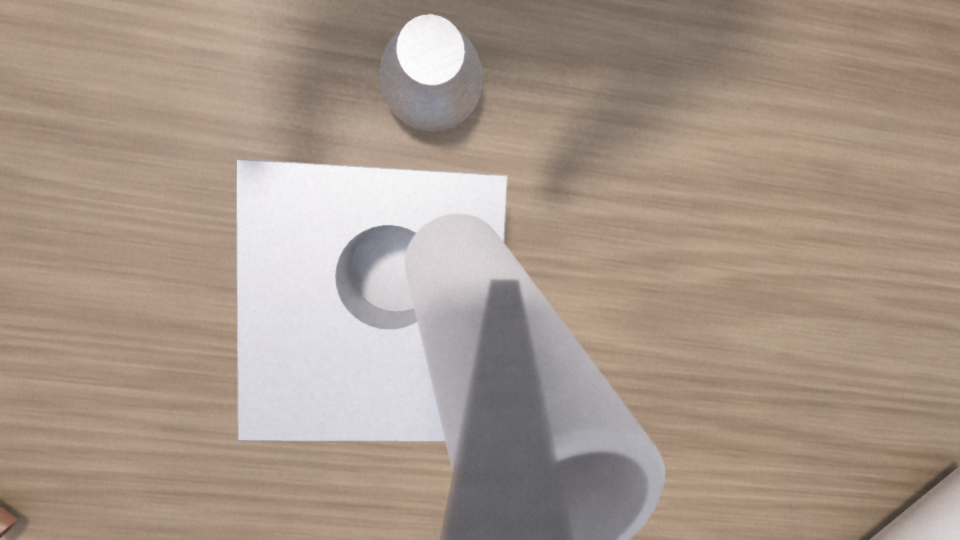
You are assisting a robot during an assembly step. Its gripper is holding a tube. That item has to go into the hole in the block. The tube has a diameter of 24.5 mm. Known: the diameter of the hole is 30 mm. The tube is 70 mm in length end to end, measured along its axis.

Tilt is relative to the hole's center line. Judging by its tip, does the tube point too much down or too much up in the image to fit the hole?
up
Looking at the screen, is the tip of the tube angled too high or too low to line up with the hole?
Too high
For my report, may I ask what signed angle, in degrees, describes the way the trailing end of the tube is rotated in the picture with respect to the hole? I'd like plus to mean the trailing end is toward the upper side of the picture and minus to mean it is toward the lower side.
-19°
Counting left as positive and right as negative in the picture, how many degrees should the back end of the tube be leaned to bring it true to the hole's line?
9°
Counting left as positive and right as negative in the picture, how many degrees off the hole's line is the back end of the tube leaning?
-9°
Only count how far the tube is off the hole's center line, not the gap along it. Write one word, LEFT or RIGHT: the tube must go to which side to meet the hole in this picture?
LEFT
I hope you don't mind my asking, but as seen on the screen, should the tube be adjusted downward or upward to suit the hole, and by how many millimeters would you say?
Downward, 7 mm
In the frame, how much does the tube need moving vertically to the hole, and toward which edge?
7 mm, toward the bottom edge
